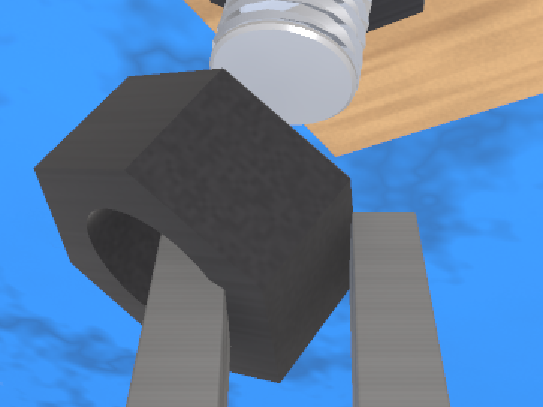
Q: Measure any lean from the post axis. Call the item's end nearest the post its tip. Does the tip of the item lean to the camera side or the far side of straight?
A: It leans to the camera side, by 5°.
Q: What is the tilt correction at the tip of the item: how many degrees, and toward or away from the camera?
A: 5° away from the camera
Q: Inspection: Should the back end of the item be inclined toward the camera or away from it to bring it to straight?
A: The back end should be inclined 5° toward the camera.
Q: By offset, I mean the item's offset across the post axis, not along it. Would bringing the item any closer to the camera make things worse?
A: No
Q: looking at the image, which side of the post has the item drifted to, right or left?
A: left
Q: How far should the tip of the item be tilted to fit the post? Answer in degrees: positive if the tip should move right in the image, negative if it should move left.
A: -24°
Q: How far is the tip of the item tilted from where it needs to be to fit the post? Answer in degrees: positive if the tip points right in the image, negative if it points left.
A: +24°
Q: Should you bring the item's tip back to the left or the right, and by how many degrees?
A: The left, 24°
